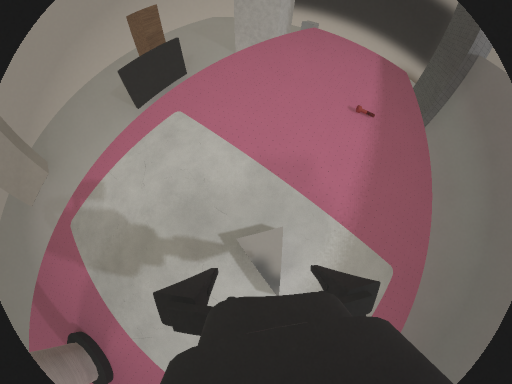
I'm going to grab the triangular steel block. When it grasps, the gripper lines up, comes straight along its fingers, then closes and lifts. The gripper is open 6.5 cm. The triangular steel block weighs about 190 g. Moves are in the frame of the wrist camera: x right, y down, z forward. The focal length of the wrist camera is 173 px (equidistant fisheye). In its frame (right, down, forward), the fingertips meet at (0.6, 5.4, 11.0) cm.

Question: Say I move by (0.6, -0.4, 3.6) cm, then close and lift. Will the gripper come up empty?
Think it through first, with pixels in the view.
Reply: Open fingertips: (233, 249) and (305, 247)
Their height above the table: 2.2 cm
Way in: clear.
Between the pads: nothing. They close 0.5 cm short of it.
Answer: Yes
